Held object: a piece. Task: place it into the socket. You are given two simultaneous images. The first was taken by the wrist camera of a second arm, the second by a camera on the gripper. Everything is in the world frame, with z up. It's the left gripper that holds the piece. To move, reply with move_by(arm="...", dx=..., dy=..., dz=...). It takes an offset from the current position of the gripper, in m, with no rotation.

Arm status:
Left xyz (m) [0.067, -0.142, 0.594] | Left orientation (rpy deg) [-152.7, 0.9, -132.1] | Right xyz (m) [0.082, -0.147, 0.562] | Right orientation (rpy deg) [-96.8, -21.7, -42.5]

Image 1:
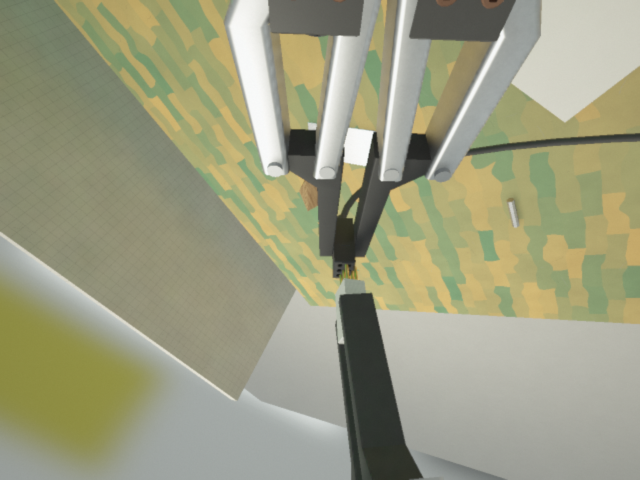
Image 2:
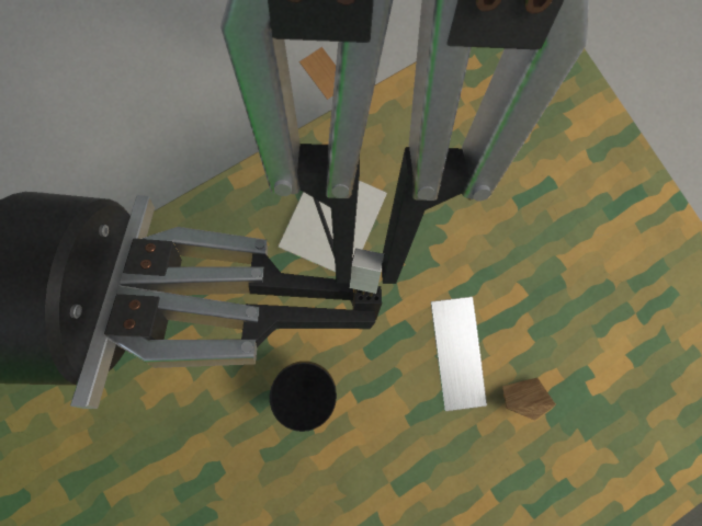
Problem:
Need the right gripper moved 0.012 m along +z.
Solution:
move_by(arm="right", dx=0.000, dy=0.000, dz=0.012)
